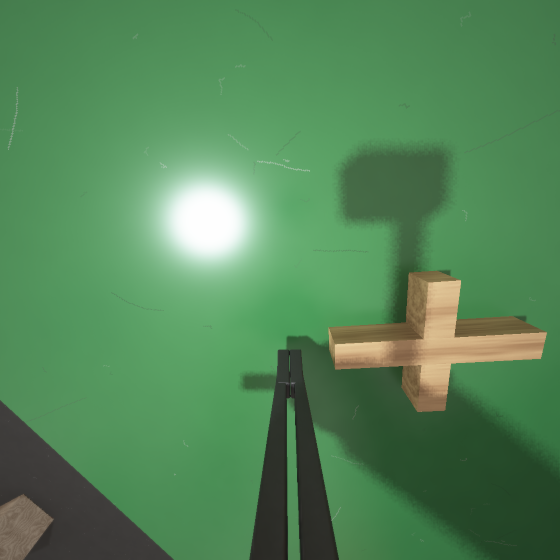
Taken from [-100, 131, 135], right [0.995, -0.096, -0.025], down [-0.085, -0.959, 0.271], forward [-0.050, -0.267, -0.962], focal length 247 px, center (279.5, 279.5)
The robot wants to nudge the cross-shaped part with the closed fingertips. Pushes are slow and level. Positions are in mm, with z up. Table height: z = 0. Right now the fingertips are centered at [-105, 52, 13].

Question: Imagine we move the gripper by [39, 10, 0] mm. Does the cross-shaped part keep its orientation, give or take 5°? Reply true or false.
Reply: false

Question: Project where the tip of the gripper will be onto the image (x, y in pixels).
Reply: [359, 334]

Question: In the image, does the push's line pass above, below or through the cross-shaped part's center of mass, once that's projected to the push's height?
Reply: Above it
